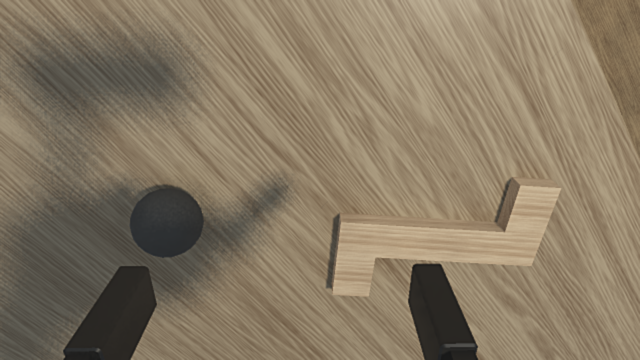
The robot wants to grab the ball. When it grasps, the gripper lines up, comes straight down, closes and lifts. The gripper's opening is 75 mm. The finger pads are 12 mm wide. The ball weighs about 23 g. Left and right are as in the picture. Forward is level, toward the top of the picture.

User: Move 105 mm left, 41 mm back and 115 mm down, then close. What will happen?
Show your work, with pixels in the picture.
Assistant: Open fingertips: [55, 209] and [183, 208]
Their height above the table: 26 mm
Way in: a finger hits the ball at [180, 226].
Answer: A finger hits the ball on the way in.

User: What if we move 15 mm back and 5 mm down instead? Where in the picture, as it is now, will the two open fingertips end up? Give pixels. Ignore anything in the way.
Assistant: [167, 312] and [401, 309]
